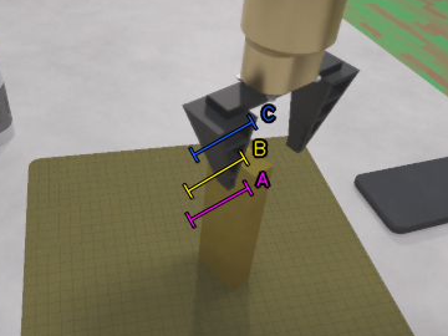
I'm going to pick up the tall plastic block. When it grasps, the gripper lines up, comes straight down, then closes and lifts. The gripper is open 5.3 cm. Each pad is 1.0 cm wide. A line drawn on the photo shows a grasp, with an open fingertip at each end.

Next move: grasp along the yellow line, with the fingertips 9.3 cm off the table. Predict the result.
It's held firmly, and lifts cleanly.
